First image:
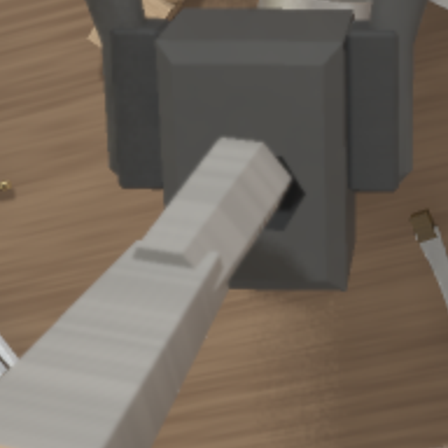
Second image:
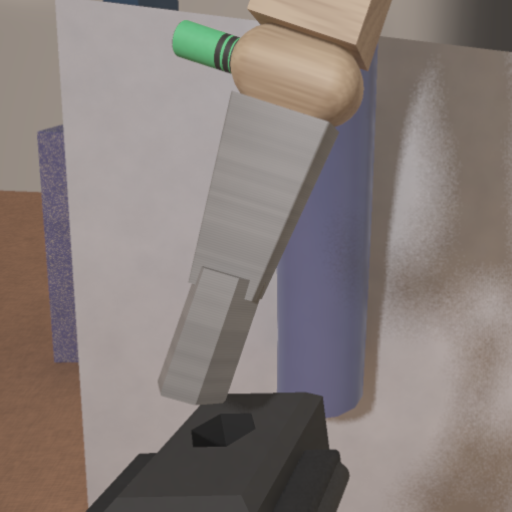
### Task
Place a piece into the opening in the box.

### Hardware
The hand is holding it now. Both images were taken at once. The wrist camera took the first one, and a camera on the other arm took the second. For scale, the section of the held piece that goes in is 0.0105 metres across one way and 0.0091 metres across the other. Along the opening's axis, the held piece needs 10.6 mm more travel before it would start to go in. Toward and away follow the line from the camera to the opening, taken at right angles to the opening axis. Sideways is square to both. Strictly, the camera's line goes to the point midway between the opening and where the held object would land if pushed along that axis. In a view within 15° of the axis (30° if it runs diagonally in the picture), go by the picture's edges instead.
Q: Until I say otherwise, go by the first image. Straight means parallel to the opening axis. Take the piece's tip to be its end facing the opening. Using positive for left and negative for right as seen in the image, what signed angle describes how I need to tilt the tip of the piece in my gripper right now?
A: 9°

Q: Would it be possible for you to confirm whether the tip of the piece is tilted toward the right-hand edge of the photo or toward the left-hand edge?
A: It is tilted toward the right-hand edge.

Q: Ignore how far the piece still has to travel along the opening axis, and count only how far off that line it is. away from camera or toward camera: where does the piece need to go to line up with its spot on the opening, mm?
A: away from camera, 6.1 mm

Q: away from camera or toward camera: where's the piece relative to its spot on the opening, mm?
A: toward camera, 6.1 mm

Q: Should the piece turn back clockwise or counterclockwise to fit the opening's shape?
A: clockwise

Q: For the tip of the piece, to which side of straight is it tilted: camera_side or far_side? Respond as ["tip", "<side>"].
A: ["tip", "camera_side"]

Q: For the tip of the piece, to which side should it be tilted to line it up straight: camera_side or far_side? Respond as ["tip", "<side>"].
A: ["tip", "far_side"]
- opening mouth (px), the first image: (260, 193)
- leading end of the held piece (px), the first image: (250, 171)
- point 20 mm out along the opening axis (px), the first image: (236, 255)
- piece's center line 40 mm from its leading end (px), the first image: (63, 431)
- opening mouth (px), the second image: (223, 429)
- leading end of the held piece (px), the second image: (190, 393)
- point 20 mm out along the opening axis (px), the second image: (203, 319)
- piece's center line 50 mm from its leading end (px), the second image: (295, 88)
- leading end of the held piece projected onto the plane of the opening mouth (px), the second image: (201, 453)
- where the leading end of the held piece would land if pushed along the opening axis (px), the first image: (262, 142)

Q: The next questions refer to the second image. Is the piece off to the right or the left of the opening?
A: It's off to the left.
